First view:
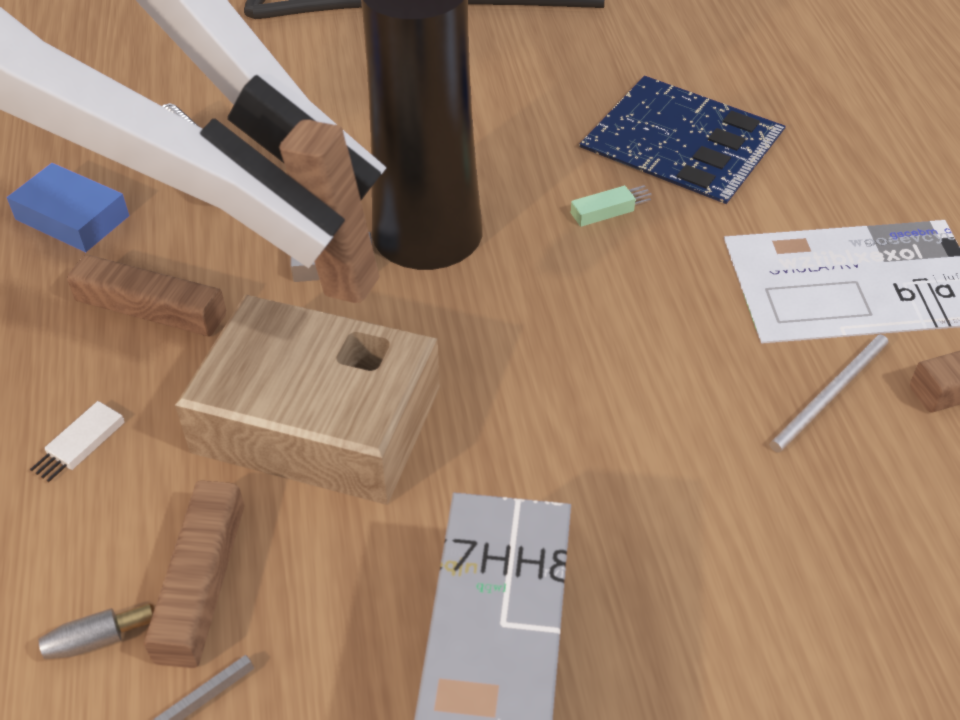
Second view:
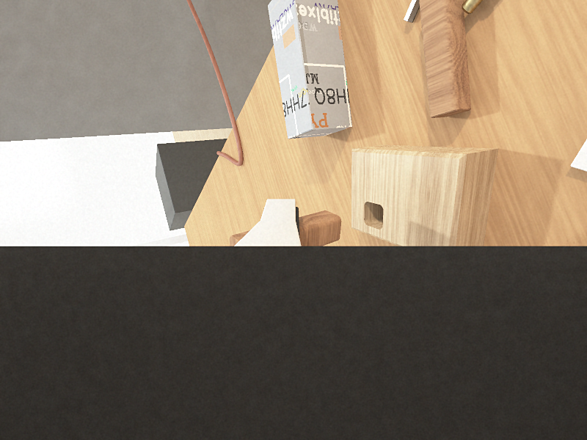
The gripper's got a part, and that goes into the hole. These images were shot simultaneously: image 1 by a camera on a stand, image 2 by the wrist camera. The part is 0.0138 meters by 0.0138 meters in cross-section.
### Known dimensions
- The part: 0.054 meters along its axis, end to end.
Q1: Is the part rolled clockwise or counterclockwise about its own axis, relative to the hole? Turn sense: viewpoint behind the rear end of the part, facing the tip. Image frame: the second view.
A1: Clockwise
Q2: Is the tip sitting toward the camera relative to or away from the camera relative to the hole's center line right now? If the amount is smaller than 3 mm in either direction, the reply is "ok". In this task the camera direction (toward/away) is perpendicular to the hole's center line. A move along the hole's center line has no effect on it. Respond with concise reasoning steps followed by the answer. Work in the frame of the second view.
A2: The second view: tip at (331, 225), hole at (373, 215)
The first view: tip at (351, 285), hole at (363, 351)
Let g be the gap along the axis, d the offset away from the second view's camera, and s the offset downward in the second view
s ≈ -0.9 mm
In the second view it looks 21.4 mm out along the axis: 0.73 g + 0.69 d = 21.4
In the first view it looks -1.0 mm across the axis (right is positive): 1.0 d + 0.05 s = -1.0
Solving: g = 30.2 mm, d = -1.0 mm
So: ok
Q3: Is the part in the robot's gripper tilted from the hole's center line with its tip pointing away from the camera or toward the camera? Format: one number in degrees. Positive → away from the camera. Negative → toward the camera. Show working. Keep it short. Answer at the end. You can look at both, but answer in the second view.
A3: If it were straight, the part would be seen about 55° from end-on
It's seen about 48° from end-on
Its rear end leans 55 - 48 = 7° toward the camera, so its tip points away from the camera
So: +7
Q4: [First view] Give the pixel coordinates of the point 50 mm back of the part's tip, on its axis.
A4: (314, 149)
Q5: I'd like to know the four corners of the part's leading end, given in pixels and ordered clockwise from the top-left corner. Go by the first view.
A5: (343, 266), (380, 275), (360, 304), (322, 295)
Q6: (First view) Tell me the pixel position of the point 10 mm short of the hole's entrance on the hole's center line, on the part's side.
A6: (360, 329)
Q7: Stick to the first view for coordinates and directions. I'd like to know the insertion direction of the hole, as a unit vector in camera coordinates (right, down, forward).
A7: [0.01, 0.66, 0.75]
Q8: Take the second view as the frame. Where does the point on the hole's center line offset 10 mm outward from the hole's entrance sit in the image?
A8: (360, 219)
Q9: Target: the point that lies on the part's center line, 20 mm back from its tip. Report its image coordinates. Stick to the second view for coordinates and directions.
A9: (301, 234)
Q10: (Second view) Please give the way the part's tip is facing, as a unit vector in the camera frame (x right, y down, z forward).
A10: [0.79, -0.22, 0.57]
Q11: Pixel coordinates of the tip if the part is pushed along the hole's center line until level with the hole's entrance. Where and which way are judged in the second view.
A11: (374, 213)
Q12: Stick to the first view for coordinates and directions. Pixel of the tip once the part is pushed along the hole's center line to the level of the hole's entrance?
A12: (360, 353)
